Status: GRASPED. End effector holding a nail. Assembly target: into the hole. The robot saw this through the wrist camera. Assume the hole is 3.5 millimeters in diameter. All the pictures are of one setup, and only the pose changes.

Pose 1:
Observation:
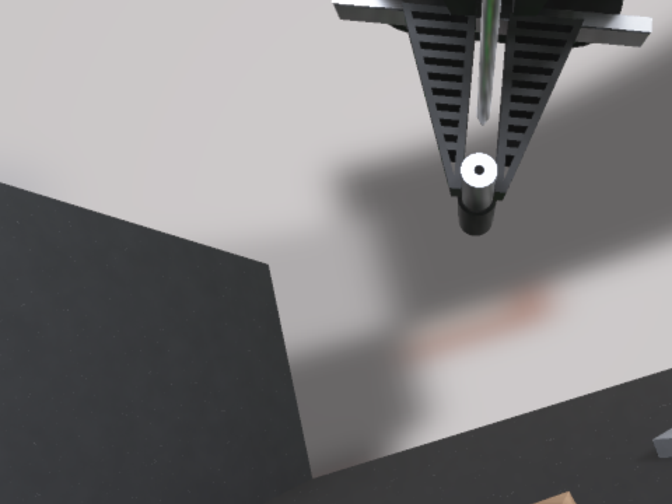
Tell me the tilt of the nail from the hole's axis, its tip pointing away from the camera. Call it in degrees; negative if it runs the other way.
0
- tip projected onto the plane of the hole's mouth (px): (479, 170)

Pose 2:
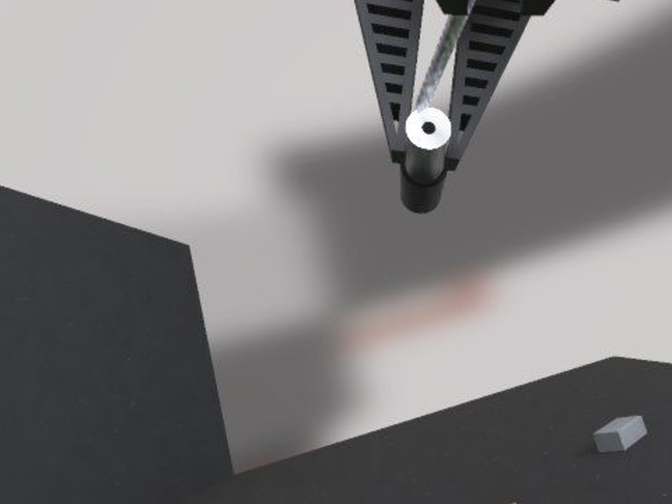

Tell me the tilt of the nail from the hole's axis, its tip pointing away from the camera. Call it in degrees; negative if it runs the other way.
1
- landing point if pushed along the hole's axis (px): (418, 112)

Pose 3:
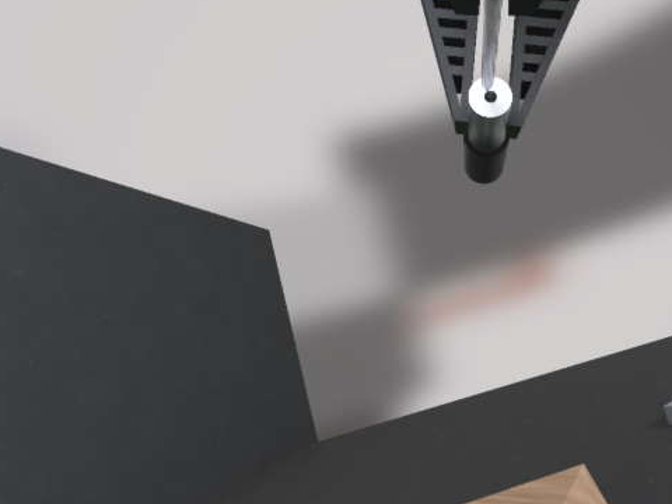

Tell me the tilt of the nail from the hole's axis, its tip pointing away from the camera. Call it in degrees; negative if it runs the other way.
8
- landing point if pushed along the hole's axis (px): (486, 92)

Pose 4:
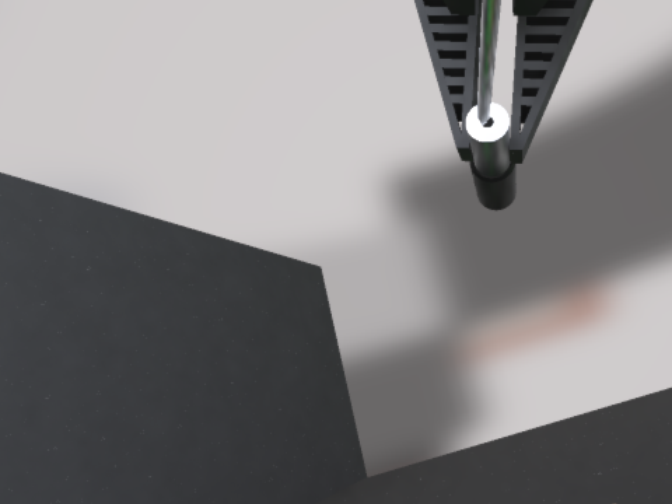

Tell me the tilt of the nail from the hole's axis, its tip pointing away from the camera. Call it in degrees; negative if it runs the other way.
1
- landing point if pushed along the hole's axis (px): (483, 130)

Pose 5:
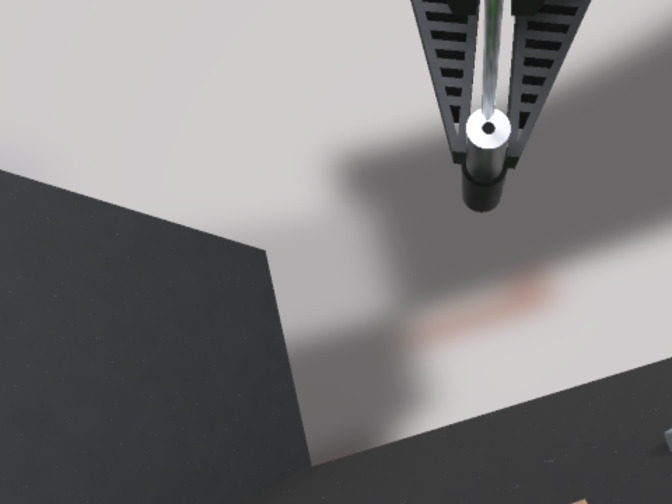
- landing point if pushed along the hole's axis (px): (487, 122)

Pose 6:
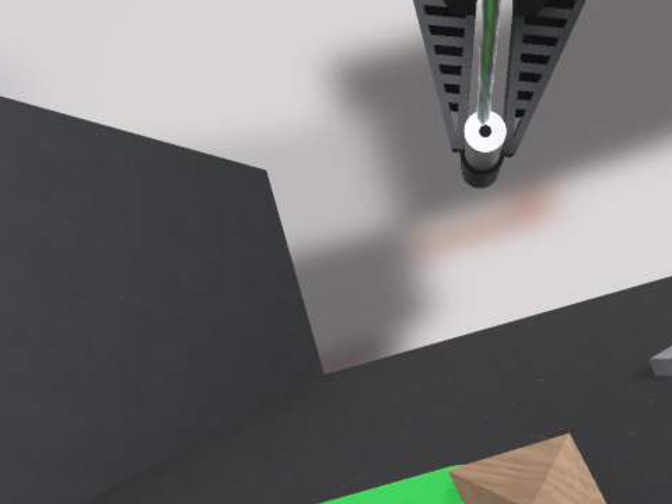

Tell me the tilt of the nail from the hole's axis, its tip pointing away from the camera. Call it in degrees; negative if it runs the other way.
-12
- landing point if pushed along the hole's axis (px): (481, 133)

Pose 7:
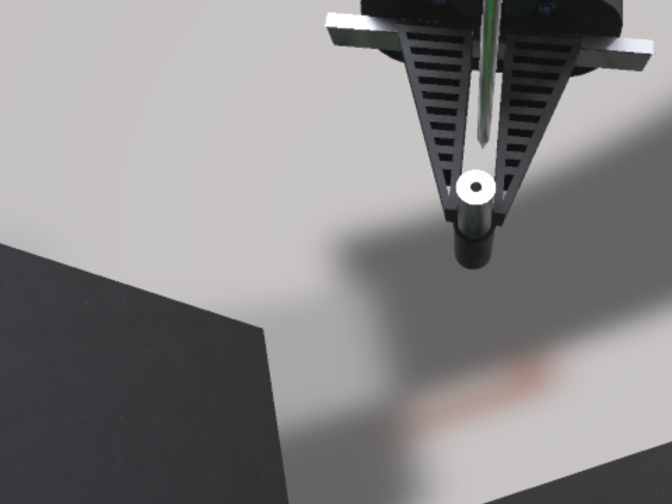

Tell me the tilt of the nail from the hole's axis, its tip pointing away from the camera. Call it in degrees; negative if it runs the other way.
0
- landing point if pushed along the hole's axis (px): (480, 186)
